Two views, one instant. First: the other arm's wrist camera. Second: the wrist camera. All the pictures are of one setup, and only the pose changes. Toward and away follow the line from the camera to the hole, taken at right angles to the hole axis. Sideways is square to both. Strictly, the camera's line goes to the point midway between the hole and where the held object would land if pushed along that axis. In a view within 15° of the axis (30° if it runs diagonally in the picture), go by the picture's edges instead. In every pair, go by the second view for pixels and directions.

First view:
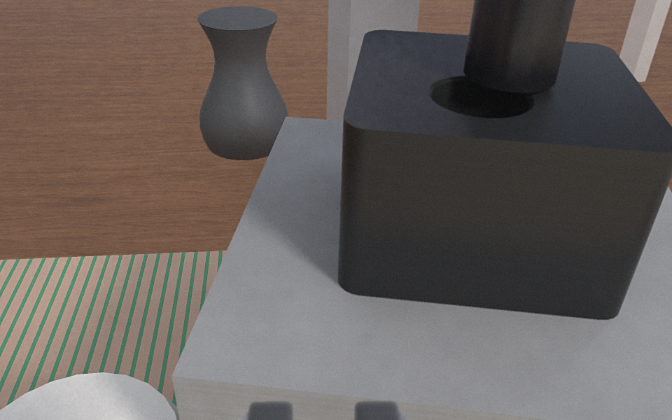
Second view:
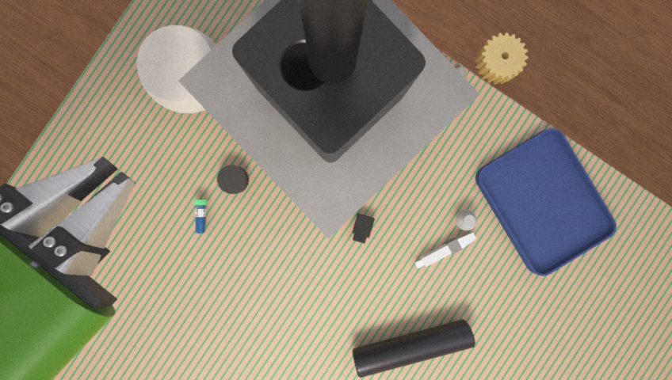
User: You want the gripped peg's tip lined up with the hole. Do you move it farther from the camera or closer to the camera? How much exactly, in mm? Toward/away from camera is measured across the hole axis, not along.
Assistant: closer, 1.0 mm
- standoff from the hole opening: 0.2 mm

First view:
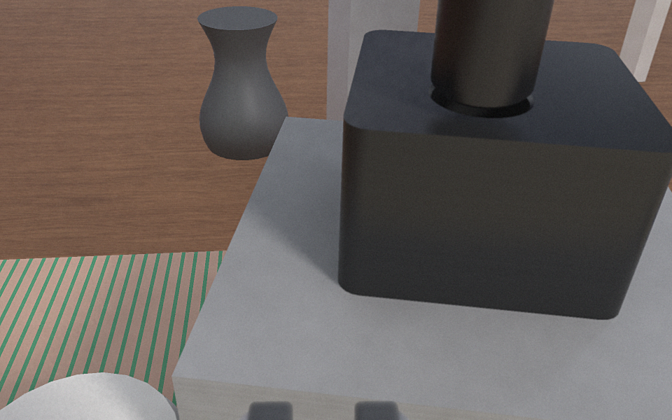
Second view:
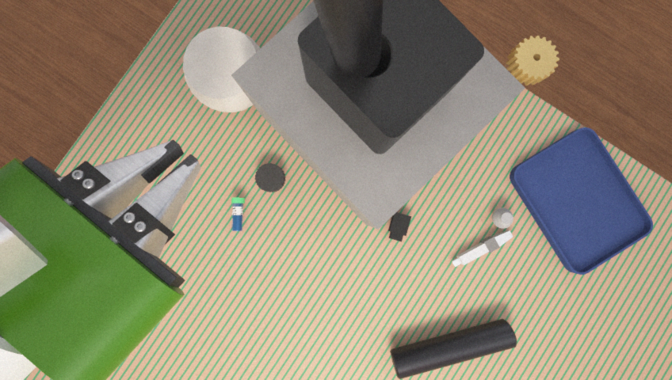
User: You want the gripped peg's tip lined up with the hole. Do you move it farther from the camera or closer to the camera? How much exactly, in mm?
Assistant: farther, 6.9 mm
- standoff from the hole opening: 7.9 mm

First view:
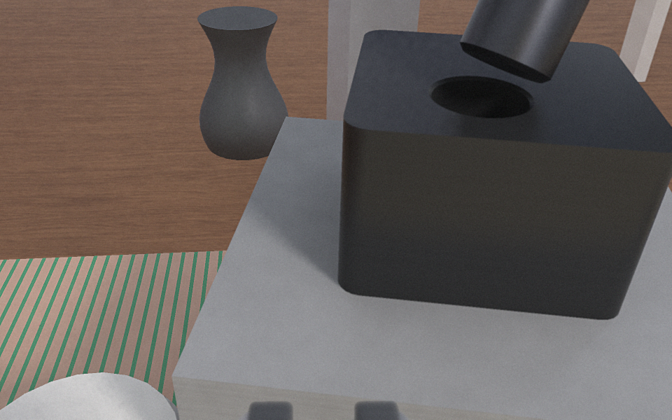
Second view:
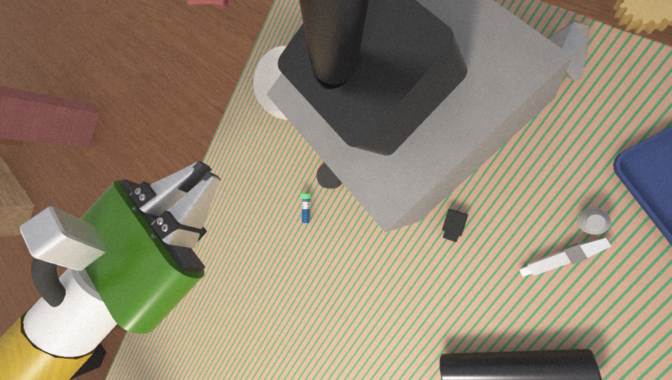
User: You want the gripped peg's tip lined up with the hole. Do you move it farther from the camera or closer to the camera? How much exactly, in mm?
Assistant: farther, 5.9 mm
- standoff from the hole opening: 9.5 mm
